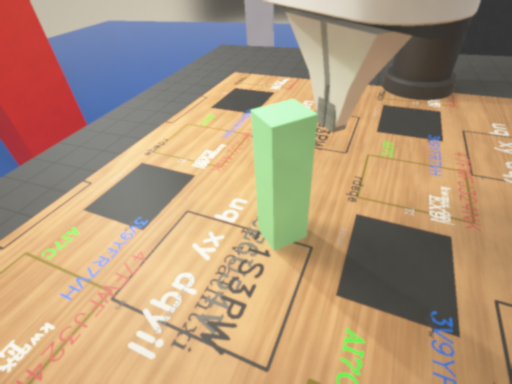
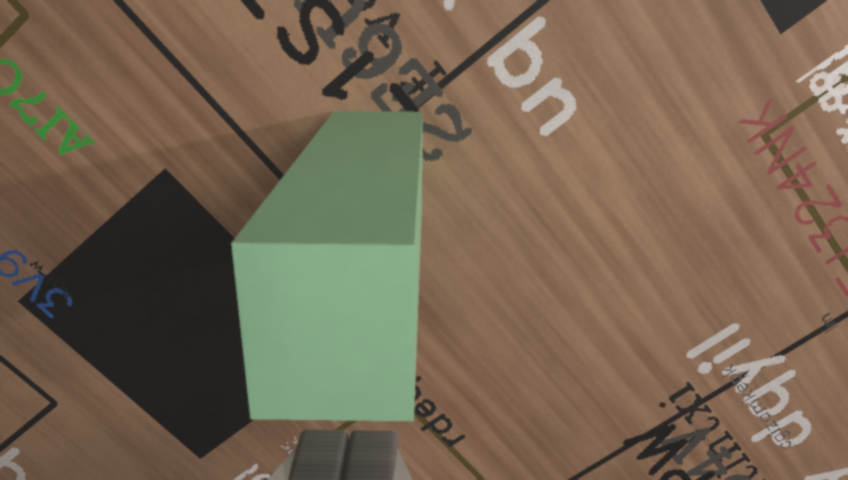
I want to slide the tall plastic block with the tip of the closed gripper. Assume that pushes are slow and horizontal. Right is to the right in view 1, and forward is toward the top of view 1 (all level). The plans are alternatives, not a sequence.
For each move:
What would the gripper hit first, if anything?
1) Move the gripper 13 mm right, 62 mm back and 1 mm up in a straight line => Nothing
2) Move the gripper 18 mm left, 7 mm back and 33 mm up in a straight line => Nothing
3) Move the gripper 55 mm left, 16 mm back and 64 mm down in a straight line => The tall plastic block
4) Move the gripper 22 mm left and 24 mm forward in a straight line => Nothing
